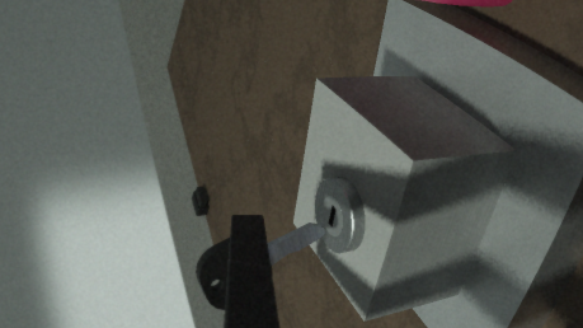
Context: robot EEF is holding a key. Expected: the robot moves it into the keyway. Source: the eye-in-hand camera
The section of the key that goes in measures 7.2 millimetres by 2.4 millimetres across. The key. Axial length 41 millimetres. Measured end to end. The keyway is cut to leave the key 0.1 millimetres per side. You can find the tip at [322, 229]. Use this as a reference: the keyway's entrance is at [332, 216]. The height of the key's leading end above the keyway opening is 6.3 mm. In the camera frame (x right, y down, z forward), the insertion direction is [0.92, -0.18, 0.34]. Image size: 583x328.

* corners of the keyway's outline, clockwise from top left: [332, 204], [336, 209], [332, 227], [328, 223]
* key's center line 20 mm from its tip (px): [265, 257]
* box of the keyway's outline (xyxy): [328, 204, 336, 227]
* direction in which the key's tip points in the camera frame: [0.88, -0.44, 0.19]
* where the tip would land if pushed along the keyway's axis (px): [340, 226]
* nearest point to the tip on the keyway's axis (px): [314, 219]

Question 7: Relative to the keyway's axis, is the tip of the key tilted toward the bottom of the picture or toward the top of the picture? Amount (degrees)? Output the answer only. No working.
15° up

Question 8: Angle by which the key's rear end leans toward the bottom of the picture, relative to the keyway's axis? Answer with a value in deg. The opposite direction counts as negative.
15

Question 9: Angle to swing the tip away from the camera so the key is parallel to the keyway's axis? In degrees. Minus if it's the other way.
7

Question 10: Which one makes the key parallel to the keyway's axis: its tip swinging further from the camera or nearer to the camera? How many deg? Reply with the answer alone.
7° further

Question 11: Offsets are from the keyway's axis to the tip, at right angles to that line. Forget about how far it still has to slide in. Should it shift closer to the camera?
No

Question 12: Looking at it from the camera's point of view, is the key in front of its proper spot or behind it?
front
